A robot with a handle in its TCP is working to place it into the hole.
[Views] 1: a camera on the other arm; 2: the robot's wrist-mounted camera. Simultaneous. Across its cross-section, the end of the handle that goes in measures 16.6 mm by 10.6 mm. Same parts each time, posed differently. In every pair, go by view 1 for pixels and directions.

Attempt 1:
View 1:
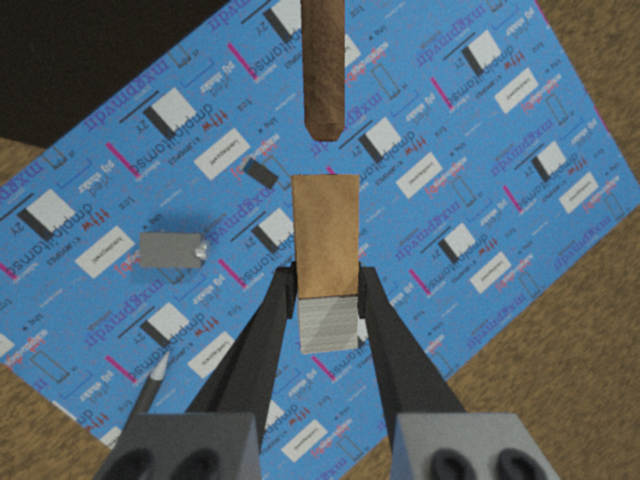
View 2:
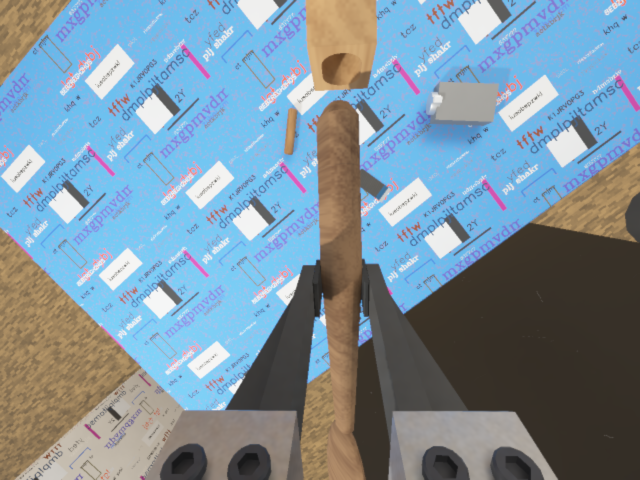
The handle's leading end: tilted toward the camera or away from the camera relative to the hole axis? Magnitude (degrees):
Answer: 0°
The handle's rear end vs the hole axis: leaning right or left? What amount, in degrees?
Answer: 0°
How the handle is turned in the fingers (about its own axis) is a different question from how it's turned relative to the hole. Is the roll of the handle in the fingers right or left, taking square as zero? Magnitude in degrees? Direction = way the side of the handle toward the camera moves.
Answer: Left, 27°

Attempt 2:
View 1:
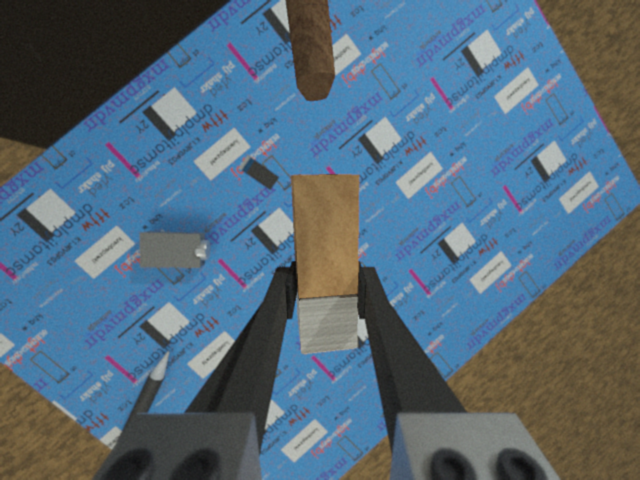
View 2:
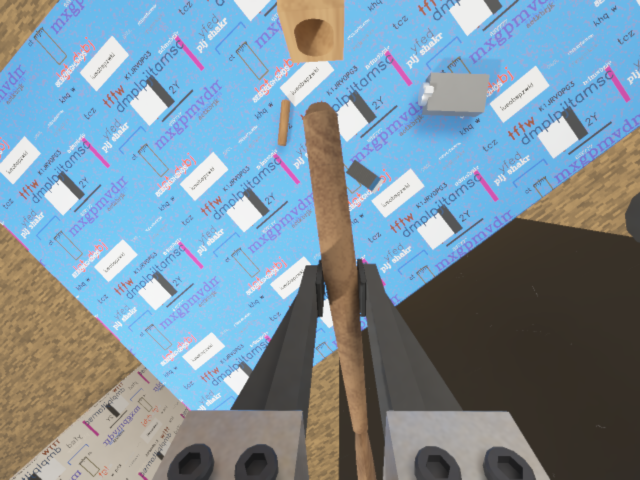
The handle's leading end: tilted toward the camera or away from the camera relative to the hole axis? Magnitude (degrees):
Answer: Away, 1°
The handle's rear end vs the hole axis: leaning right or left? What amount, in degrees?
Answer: Left, 6°
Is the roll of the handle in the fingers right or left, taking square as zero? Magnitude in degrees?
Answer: 0°

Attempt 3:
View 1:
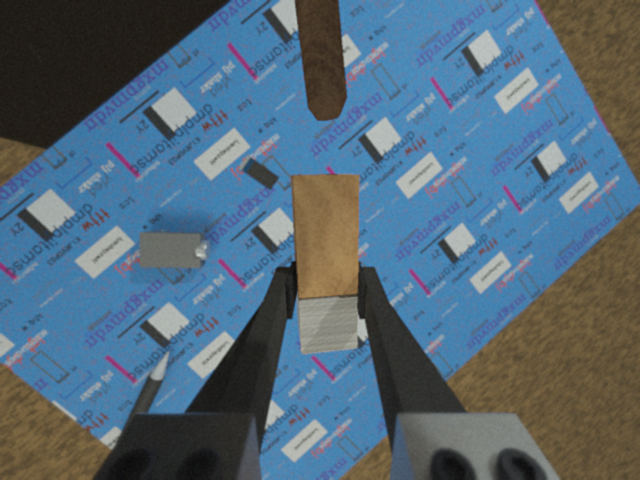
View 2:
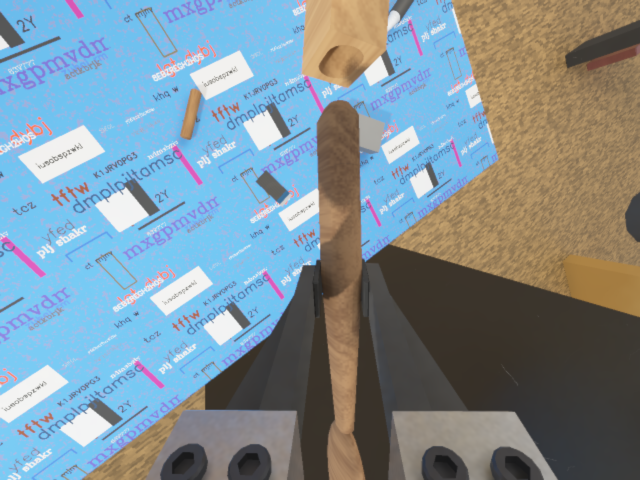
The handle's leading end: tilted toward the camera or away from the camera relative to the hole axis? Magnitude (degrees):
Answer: 0°
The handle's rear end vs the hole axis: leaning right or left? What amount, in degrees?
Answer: Left, 6°
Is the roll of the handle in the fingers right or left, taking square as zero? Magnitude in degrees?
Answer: Left, 26°

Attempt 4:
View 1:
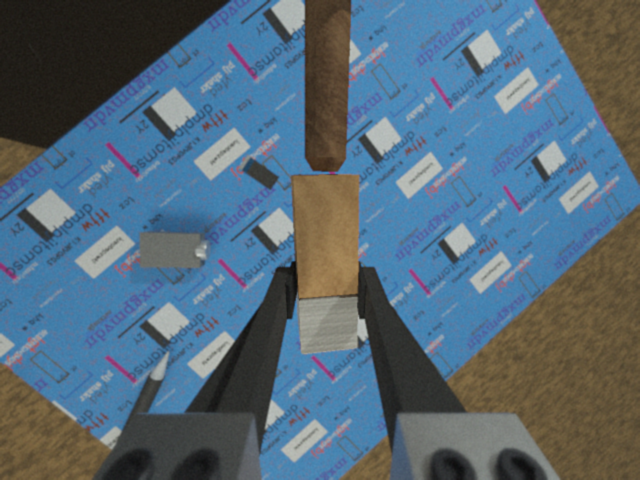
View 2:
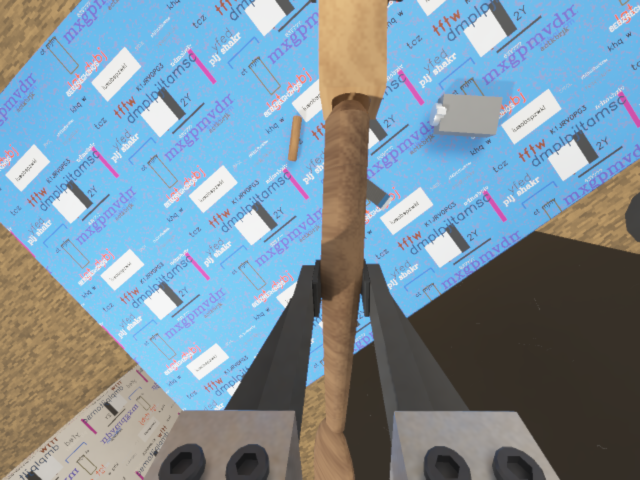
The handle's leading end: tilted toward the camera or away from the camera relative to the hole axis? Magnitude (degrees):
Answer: Toward, 1°
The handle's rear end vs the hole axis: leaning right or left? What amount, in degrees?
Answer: Right, 2°
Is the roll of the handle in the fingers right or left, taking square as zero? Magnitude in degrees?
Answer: Left, 30°

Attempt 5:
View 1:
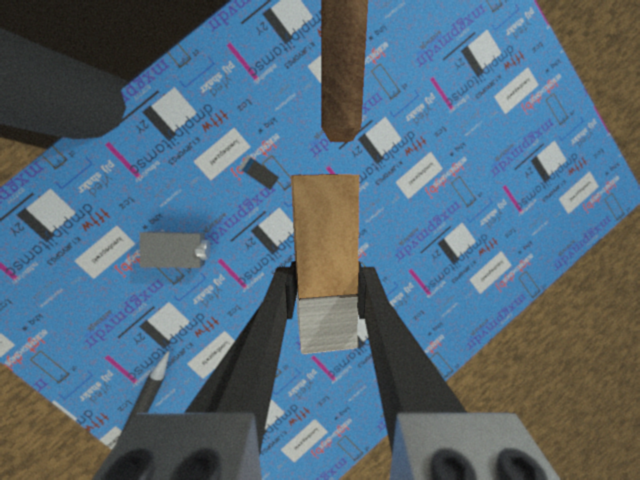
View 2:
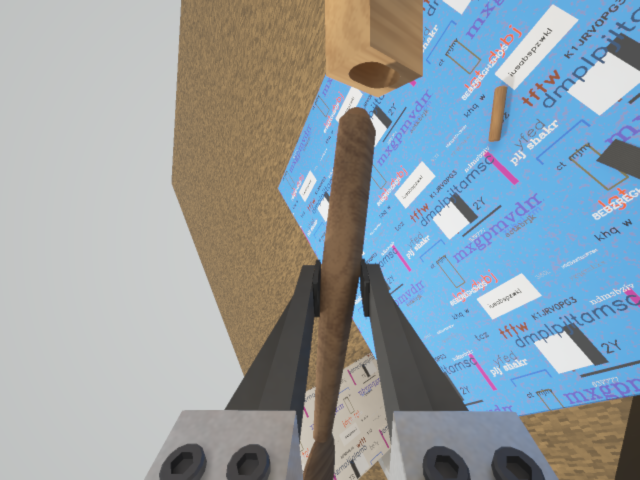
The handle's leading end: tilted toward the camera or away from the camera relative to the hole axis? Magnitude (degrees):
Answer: Away, 10°
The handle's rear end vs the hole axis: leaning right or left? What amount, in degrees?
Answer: Right, 2°
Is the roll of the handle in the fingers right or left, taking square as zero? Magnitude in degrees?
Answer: Right, 20°

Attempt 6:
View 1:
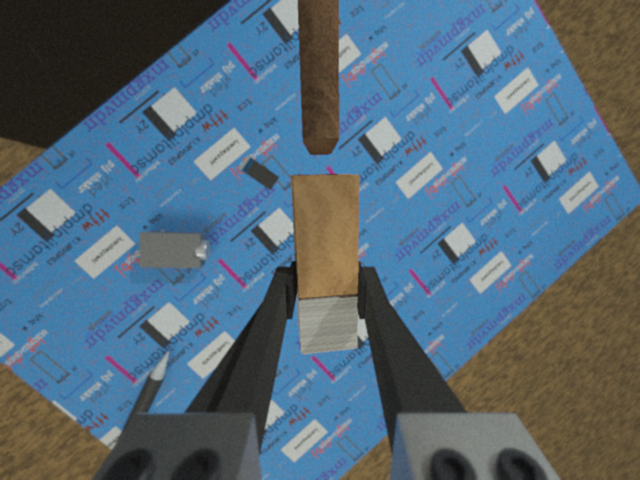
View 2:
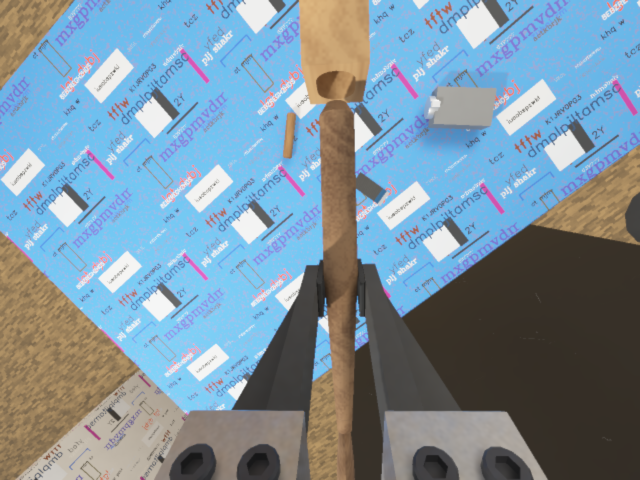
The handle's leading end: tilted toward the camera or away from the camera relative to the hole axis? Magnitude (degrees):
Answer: 0°
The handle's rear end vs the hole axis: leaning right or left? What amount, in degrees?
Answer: 0°
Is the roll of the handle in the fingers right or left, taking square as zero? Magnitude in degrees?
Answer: 0°
